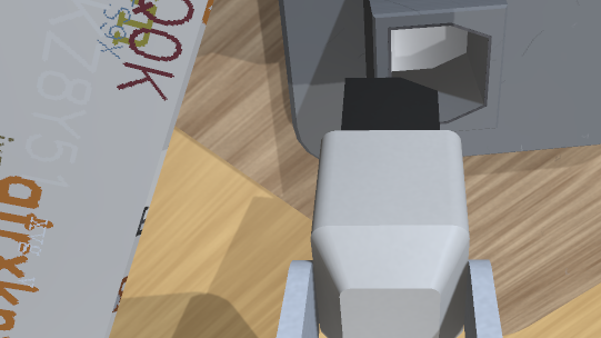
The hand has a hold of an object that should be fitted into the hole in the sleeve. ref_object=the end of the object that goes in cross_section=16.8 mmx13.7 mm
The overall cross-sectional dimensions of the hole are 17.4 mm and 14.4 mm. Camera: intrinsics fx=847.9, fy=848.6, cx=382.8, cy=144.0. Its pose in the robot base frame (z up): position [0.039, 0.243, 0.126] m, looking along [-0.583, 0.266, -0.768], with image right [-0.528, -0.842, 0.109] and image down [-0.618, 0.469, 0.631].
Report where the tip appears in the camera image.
(392, 120)
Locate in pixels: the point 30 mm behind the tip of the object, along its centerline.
(391, 268)
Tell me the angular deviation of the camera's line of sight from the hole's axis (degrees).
36°
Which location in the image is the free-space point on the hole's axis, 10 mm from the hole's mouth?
(450, 116)
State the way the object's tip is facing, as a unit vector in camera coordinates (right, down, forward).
[0.01, -0.65, 0.76]
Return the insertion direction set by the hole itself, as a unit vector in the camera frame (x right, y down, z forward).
[-0.11, -0.63, 0.77]
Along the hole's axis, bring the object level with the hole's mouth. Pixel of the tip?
(391, 116)
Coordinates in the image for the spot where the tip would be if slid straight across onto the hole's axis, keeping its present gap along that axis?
(440, 80)
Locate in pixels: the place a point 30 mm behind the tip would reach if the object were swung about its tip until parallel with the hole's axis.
(420, 265)
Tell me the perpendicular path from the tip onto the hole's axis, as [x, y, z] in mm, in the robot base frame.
[2.2, -9.8, 0.0]
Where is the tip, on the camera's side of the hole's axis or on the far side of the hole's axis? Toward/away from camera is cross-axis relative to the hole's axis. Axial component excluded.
far side
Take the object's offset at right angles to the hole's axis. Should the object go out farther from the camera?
No
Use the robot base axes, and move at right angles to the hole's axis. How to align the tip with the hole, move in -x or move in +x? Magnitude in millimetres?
+x, 2 mm
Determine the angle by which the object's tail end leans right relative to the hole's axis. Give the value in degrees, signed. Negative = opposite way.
-7
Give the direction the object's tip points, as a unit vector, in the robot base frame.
[-0.05, -0.11, -0.99]
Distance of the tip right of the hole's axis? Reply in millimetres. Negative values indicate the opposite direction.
-8
